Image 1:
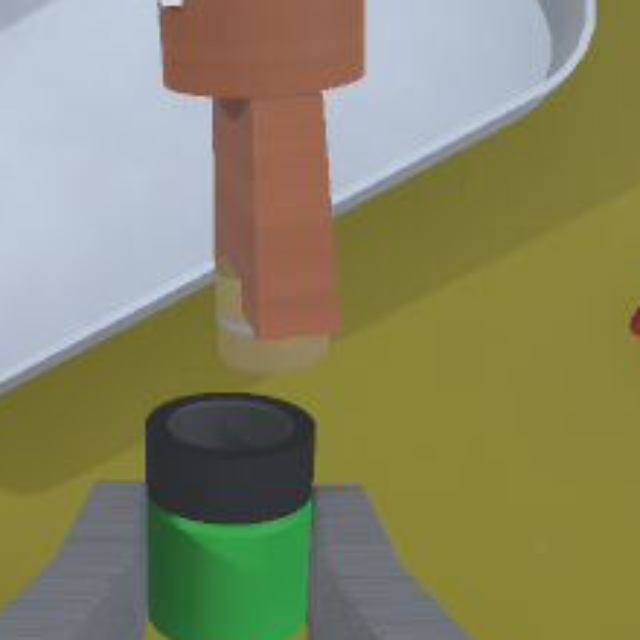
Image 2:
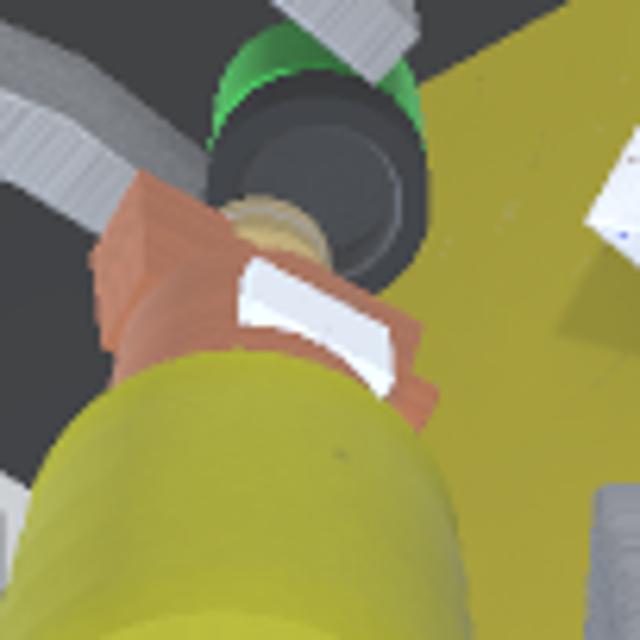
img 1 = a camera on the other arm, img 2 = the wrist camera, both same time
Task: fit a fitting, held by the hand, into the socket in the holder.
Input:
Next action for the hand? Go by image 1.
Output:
Tilt the fitting's tail end 4 deg right and 3 deg away from the camera, pivoting on its tip. Shift the fitting 4.2 mm left and 2.2 mm away from the camera. Then guide it straight in.

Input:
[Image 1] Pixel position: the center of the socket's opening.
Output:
(230, 423)

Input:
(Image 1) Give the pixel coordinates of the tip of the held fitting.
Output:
(273, 352)

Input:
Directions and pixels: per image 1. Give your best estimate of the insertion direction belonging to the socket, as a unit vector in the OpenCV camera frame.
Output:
[-0.01, 0.91, 0.40]

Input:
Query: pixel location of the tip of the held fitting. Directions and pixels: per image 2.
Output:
(259, 265)

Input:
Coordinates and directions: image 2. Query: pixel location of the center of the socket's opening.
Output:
(317, 205)

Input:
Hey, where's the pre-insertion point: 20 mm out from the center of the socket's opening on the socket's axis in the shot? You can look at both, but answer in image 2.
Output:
(317, 299)

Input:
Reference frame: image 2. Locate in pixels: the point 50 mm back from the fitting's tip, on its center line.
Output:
(244, 505)

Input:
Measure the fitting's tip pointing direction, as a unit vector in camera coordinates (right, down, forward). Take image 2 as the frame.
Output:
[0.02, -0.31, 0.95]

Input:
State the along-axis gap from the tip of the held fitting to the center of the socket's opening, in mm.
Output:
8.8 mm

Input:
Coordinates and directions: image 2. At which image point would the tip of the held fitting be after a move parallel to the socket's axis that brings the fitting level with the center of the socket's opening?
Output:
(261, 225)

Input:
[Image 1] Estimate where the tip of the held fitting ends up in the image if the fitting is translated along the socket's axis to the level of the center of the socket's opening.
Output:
(270, 433)

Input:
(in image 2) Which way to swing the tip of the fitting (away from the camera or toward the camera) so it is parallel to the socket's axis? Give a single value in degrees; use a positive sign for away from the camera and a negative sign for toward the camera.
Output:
-5
